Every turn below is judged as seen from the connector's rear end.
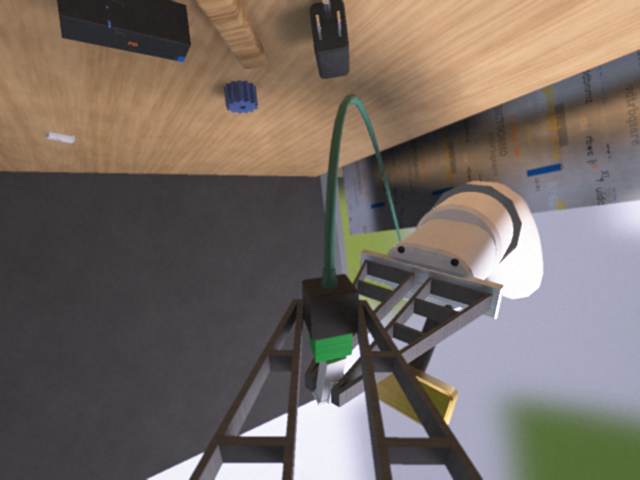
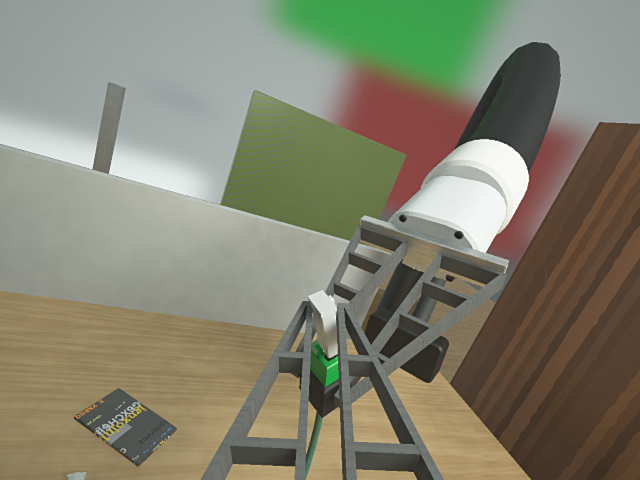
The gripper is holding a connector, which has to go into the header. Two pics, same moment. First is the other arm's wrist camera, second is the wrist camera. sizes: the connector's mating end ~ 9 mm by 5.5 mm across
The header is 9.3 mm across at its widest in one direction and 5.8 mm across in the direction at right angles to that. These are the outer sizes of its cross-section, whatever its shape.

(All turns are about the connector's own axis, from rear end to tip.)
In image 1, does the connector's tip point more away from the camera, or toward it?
toward
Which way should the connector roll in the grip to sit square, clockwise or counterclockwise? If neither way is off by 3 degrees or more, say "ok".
clockwise
